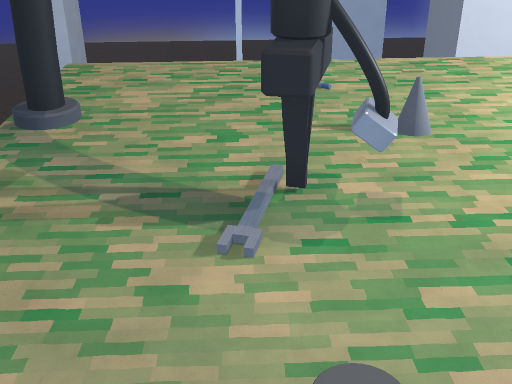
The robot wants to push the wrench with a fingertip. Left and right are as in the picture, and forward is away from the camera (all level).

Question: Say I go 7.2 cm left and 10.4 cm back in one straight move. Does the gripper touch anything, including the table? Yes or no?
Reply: Yes
